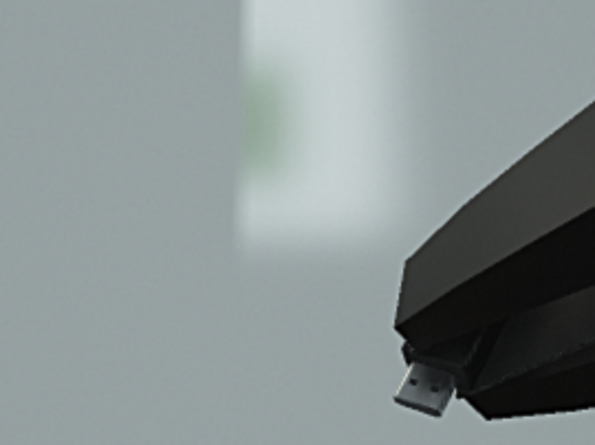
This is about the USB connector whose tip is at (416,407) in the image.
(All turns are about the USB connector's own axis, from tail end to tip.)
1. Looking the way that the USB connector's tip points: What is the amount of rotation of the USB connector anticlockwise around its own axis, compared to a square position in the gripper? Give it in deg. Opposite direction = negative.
30
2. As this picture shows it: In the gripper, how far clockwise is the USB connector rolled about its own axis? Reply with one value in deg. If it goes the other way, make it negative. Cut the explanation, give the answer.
30
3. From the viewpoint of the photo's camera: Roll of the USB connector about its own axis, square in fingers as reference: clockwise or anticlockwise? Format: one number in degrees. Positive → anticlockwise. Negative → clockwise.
-30
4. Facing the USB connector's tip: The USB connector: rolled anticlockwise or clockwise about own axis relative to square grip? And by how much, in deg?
clockwise, 30°
